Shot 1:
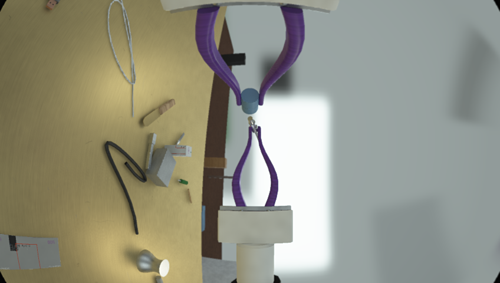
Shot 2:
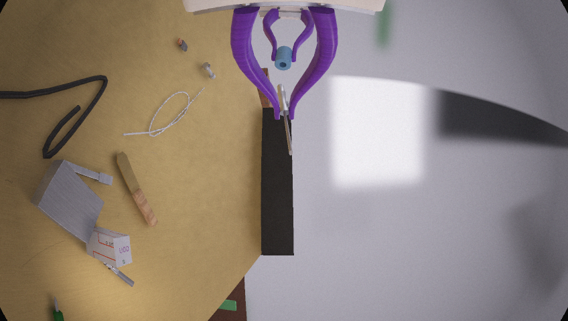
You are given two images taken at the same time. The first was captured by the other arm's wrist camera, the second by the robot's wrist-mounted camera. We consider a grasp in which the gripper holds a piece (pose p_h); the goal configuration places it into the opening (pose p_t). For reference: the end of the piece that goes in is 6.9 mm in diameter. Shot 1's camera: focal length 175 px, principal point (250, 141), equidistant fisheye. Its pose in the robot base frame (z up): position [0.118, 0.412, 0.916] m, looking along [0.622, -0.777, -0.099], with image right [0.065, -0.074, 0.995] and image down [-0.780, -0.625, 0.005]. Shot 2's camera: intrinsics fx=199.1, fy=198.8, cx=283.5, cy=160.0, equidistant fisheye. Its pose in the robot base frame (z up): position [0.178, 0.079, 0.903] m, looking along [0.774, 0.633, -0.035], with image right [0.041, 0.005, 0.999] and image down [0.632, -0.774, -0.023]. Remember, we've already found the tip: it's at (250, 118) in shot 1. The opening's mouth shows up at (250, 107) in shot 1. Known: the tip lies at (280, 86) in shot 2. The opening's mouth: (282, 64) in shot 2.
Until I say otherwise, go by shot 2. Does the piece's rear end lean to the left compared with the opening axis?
No

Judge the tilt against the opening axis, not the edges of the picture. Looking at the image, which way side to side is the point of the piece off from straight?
Left

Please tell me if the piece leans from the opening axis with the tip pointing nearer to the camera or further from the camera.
Further
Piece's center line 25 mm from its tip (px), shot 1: (253, 127)
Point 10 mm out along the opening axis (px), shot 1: (250, 111)
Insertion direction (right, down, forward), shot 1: [0.00, -0.34, -0.94]
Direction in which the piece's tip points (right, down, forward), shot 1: [-0.21, -0.37, -0.91]
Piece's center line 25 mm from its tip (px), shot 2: (283, 104)
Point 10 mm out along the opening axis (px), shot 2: (281, 70)
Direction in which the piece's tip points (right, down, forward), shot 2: [-0.12, -0.92, 0.38]
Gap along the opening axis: 3.07 cm
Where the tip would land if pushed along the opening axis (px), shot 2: (282, 66)
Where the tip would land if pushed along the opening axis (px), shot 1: (250, 105)
